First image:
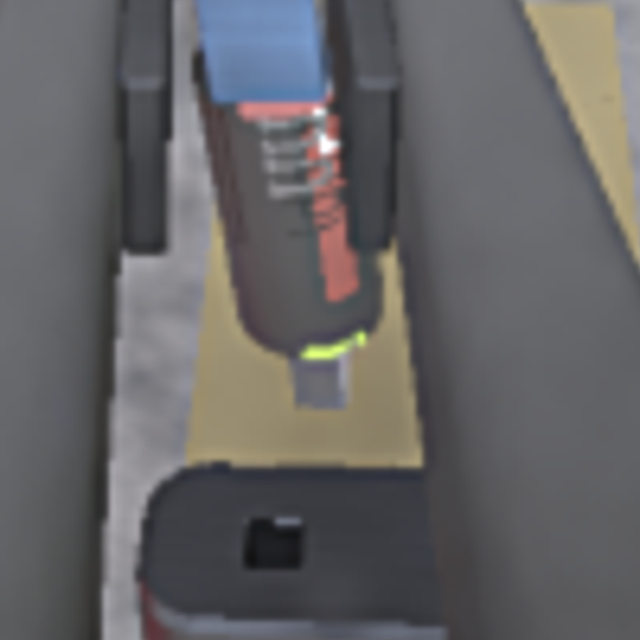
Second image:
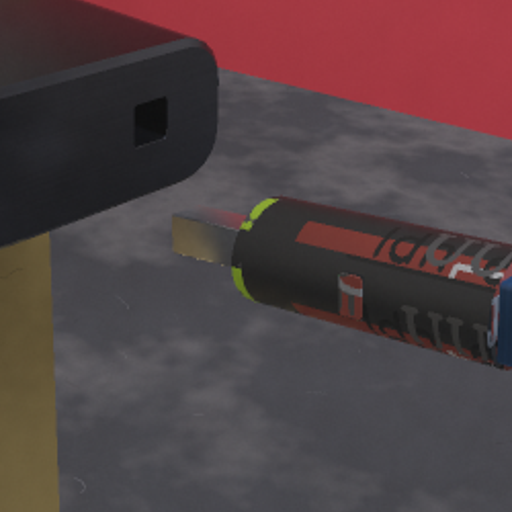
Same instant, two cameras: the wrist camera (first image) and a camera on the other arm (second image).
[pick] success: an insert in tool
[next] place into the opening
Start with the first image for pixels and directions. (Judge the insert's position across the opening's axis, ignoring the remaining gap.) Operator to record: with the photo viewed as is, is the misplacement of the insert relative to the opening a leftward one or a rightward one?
Rightward

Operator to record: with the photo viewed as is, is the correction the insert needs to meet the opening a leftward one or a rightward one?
Leftward

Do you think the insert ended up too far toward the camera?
No

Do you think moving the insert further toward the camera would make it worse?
No

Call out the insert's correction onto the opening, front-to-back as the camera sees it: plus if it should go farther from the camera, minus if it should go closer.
-7.4 mm

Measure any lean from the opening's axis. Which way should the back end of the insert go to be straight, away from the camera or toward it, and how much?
Away from the camera, 7 degrees.

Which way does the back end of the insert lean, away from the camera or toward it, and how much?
Toward the camera, 7 degrees.

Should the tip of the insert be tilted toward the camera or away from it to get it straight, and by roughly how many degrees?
Toward the camera, 7°

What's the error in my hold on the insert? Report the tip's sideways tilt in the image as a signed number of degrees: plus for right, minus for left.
4°
